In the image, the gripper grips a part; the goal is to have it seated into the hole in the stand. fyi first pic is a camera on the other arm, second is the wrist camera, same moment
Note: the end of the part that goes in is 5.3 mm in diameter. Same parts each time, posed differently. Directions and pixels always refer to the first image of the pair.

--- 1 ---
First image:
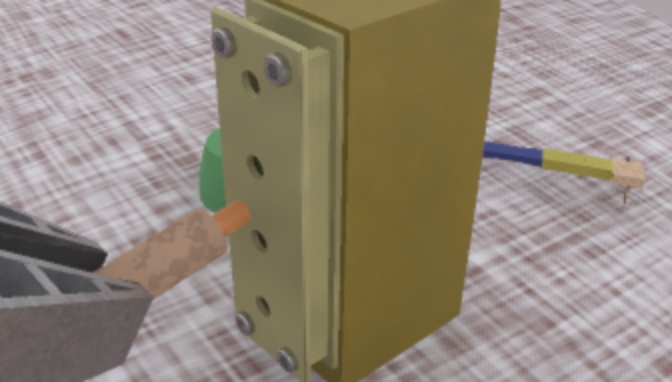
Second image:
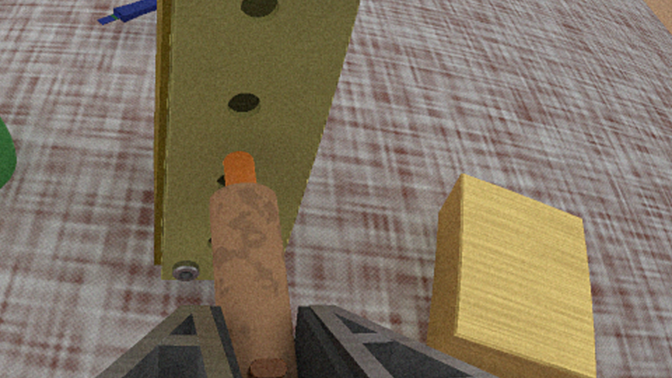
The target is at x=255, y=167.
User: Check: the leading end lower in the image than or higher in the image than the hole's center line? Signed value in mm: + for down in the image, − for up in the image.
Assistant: 7
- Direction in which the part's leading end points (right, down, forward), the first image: [0.76, -0.54, 0.37]

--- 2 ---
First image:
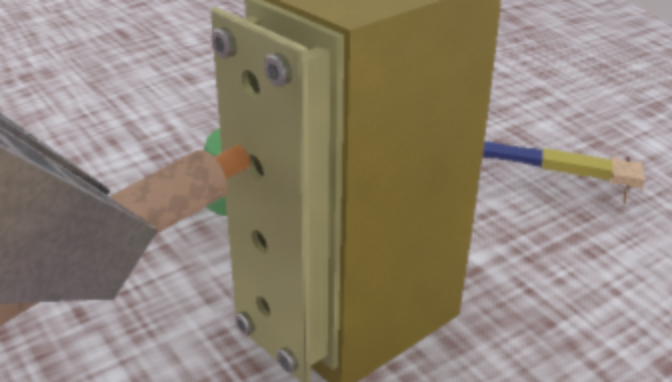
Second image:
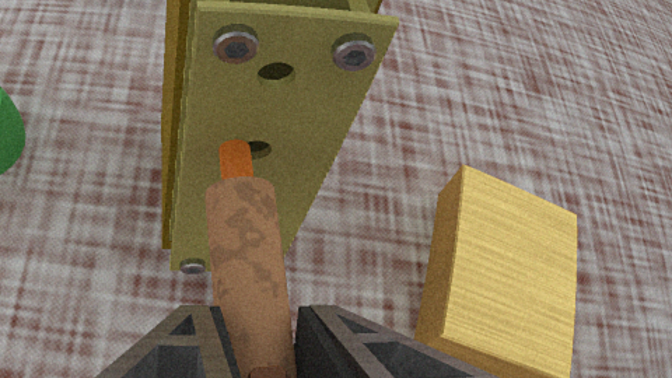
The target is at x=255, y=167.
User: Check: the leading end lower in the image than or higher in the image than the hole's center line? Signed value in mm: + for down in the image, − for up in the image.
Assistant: -3
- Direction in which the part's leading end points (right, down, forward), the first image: [0.74, -0.51, 0.44]

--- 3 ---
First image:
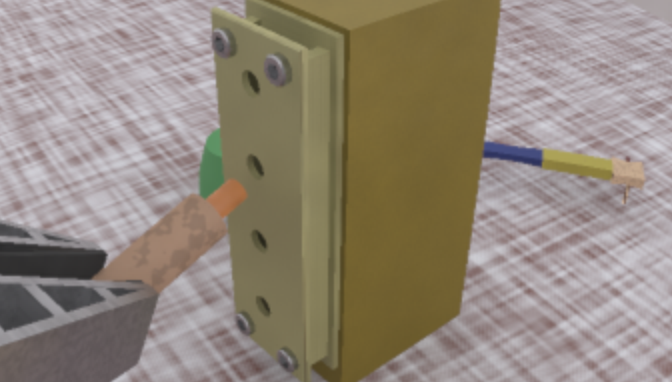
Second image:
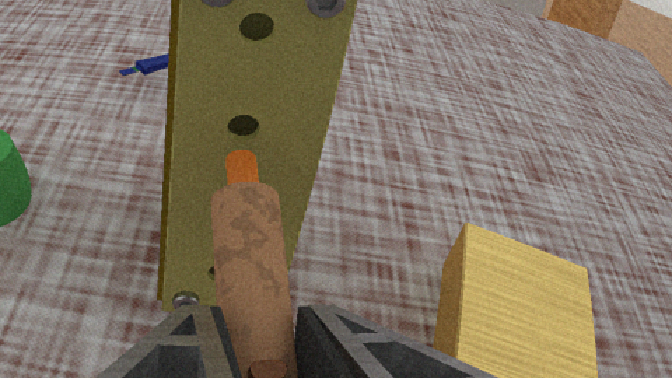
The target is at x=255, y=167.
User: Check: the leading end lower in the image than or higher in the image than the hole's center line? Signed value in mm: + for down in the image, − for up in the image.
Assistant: 3
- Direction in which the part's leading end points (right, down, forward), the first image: [0.69, -0.66, 0.28]

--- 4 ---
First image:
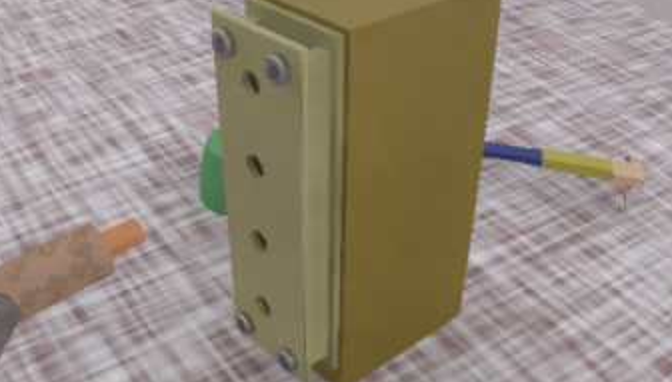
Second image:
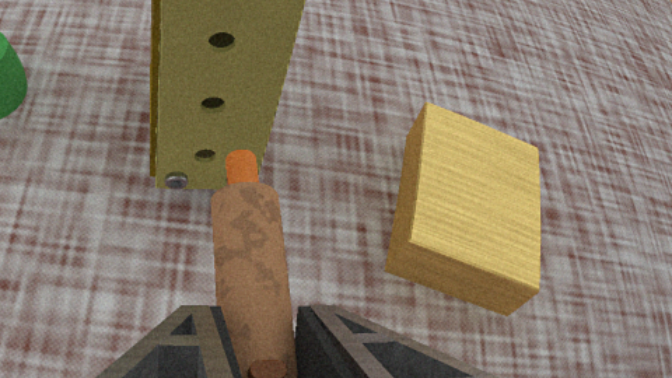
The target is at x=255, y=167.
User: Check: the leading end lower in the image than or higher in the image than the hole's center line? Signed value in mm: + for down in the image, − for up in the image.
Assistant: 1
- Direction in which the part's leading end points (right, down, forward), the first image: [0.77, -0.46, 0.45]

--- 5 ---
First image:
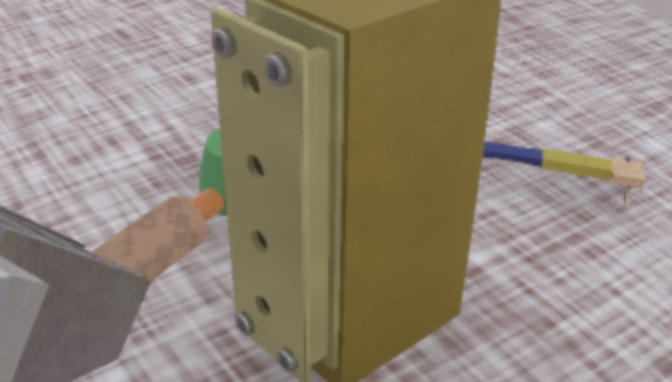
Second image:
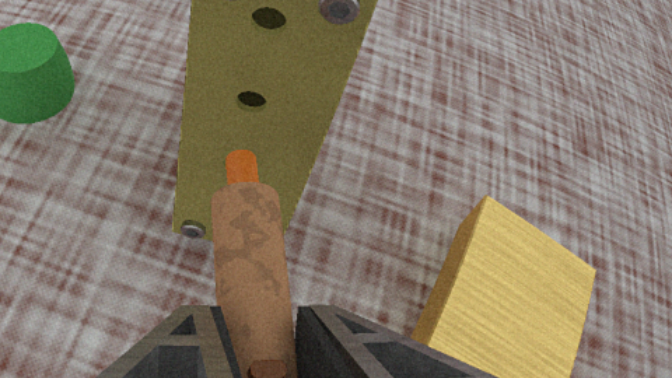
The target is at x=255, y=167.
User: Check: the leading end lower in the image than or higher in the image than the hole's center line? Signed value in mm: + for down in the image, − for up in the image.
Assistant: 2
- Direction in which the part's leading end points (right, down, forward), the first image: [0.60, -0.56, 0.57]
